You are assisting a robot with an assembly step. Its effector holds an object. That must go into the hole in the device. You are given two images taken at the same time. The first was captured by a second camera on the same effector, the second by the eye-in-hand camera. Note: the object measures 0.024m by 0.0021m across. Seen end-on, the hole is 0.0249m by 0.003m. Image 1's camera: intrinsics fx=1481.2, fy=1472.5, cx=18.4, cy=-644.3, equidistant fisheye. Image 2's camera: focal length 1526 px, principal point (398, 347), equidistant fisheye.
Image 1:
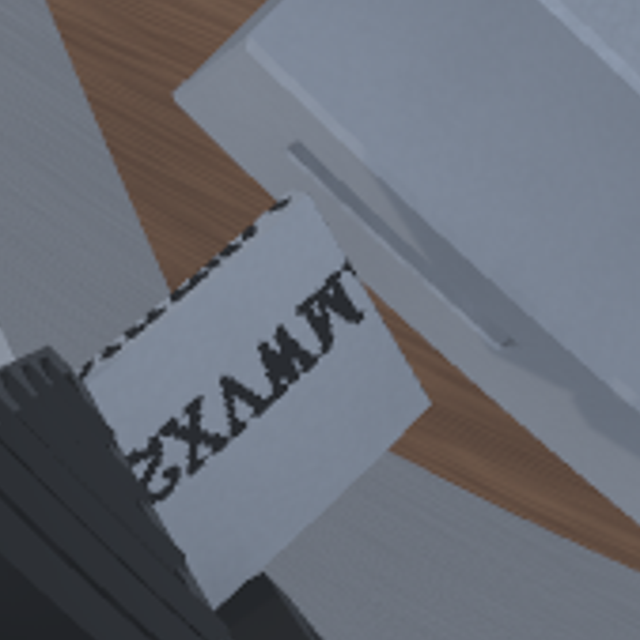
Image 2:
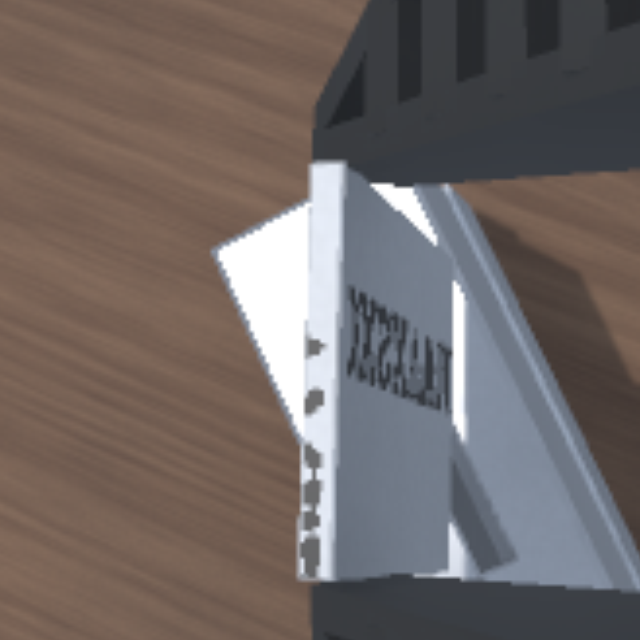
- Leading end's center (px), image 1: (365, 301)
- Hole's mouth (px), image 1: (401, 251)
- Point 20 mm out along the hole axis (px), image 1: (234, 434)
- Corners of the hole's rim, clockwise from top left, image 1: (284, 151), (299, 143), (517, 345), (498, 350)
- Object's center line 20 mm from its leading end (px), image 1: (173, 476)
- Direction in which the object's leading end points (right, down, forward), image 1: [0.75, -0.36, 0.55]
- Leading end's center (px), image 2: (439, 415)
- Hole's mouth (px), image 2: (431, 427)
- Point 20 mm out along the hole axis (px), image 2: (377, 423)
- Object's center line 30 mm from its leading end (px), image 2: (330, 371)
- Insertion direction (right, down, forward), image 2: [0.20, 0.06, 0.98]
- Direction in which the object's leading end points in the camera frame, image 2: [0.24, 0.13, 0.96]
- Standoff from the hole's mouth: 6 mm
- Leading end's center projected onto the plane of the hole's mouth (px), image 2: (452, 416)
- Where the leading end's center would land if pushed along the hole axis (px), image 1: (412, 247)
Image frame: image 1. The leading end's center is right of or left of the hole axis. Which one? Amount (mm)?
0 mm
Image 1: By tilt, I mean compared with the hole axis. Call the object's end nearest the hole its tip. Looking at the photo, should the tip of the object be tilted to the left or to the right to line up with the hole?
To the left.
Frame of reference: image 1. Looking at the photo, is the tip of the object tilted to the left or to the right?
To the right.
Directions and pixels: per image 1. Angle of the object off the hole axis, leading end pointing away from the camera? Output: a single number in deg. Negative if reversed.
1
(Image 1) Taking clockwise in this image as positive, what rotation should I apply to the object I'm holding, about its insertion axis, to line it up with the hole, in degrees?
-26°
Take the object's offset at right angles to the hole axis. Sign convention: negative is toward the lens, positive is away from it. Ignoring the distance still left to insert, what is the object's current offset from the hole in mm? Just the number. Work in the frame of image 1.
-2
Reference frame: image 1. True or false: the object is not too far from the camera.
True
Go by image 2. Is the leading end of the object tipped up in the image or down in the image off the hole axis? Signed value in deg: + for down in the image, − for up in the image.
4
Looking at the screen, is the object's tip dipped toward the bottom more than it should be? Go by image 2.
Yes
